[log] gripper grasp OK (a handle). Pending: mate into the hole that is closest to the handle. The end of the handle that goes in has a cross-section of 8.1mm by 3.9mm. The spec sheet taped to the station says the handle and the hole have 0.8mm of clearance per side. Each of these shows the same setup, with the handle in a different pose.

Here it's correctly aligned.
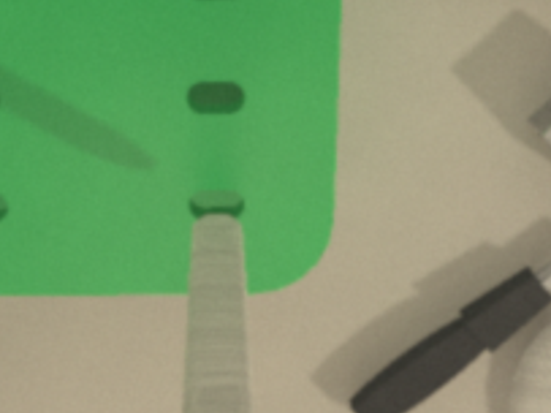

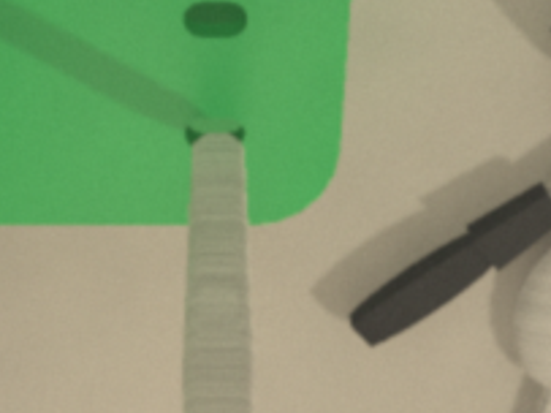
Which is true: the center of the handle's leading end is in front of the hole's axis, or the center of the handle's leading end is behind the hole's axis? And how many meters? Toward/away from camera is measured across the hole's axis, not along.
0.0004 m behind

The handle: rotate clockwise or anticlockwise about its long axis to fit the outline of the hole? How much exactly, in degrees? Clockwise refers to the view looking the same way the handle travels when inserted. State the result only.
0°

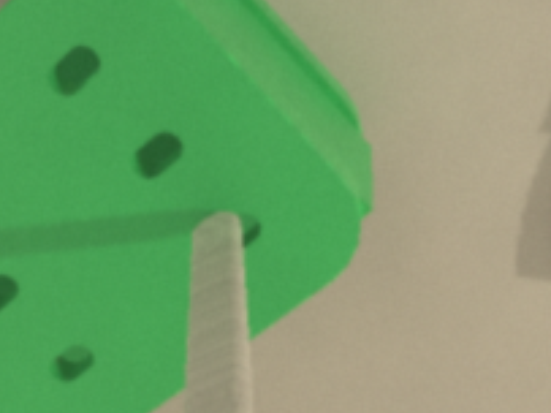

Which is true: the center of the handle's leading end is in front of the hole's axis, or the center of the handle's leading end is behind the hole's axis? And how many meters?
0.0020 m in front

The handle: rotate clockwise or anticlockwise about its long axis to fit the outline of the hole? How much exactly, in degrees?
16° anticlockwise

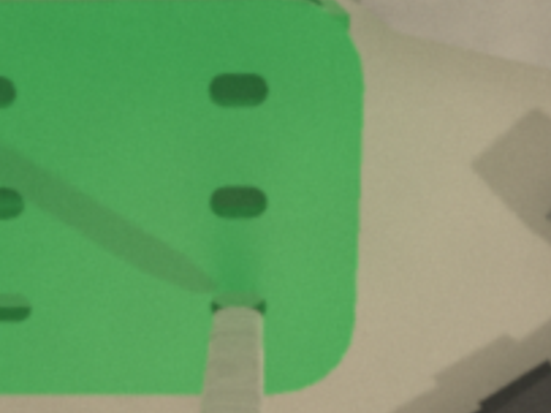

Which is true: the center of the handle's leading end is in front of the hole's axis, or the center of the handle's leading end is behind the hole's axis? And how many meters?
0.0002 m in front

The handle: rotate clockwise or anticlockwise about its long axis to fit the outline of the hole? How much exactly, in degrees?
0°

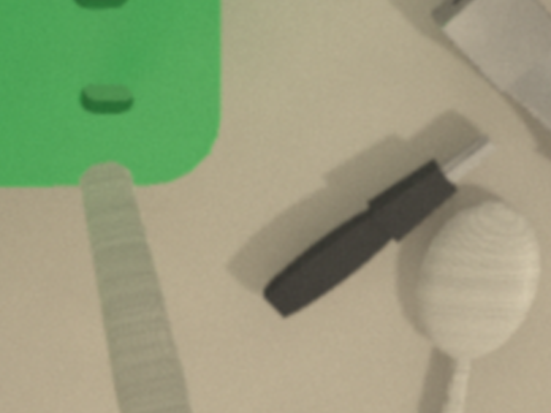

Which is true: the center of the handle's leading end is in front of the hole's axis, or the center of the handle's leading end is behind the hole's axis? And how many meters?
0.0036 m behind

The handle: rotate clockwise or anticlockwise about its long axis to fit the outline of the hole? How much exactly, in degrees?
7° clockwise
